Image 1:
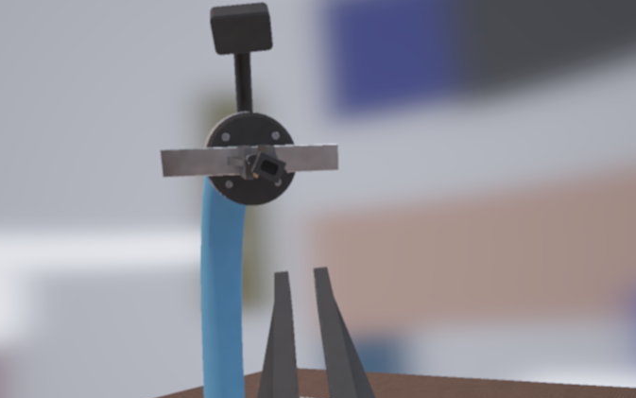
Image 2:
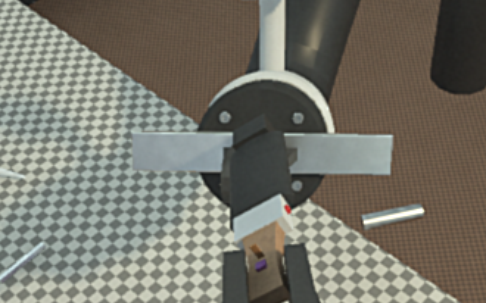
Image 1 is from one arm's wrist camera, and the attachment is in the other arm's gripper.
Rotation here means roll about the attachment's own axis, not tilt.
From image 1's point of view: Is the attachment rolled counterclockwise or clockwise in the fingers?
Clockwise

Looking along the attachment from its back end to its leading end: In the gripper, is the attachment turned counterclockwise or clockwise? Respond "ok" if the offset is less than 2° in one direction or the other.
Counterclockwise

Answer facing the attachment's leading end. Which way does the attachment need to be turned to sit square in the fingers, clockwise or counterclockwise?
Counterclockwise

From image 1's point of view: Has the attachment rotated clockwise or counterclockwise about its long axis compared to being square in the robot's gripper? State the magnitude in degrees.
26° clockwise
